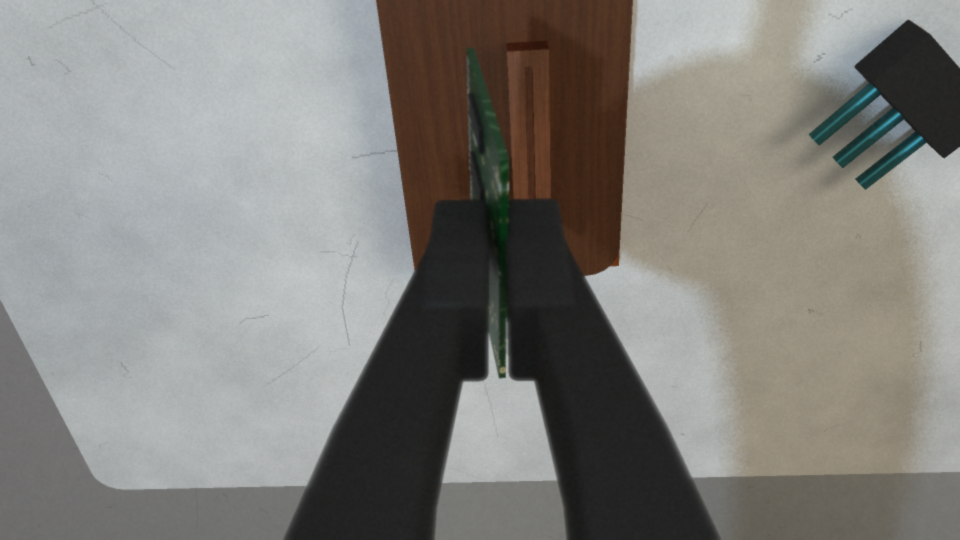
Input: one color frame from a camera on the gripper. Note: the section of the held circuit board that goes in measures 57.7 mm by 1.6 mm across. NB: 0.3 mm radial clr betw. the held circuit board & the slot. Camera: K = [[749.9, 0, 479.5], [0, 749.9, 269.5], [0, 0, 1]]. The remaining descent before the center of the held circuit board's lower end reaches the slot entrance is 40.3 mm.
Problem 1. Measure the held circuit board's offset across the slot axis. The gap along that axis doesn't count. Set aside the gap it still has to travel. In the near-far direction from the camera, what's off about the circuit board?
It's too near the camera.

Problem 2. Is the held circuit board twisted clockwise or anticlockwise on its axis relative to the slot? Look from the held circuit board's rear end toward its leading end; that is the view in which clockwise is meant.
clockwise

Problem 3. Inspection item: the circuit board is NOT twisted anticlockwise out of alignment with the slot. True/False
True

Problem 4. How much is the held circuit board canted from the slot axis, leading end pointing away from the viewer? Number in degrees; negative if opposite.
-7

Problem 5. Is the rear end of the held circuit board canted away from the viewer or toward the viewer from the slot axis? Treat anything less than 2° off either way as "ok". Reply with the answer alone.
away

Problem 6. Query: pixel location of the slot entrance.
[531, 162]

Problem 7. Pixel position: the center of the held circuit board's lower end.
[472, 162]

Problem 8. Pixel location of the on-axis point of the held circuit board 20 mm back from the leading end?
[485, 214]

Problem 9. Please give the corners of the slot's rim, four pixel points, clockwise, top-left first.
[524, 67], [532, 67], [536, 243], [529, 244]

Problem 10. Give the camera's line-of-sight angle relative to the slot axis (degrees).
28

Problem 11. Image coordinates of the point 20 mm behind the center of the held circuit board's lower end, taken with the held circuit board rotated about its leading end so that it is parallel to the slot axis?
[471, 206]
